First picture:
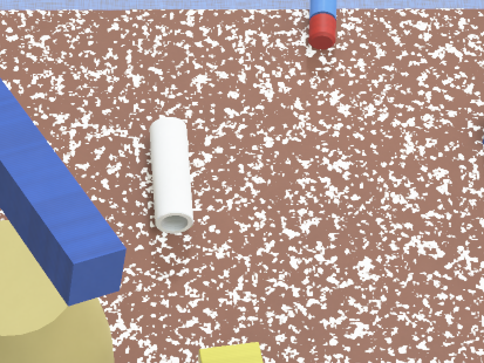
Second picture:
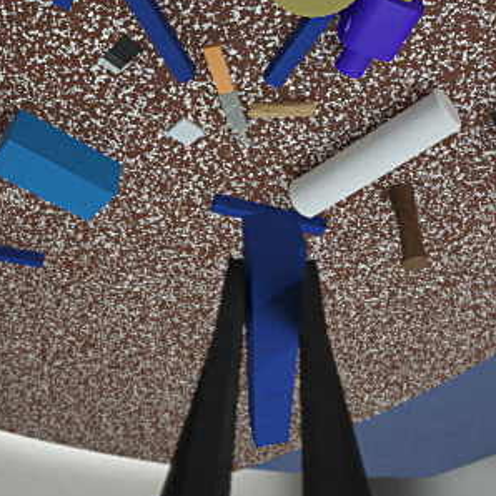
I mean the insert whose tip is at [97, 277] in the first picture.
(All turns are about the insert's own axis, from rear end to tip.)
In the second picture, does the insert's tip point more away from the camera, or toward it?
away

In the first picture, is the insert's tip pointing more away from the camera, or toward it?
toward

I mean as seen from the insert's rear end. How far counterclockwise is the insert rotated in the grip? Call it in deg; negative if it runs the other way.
13.8
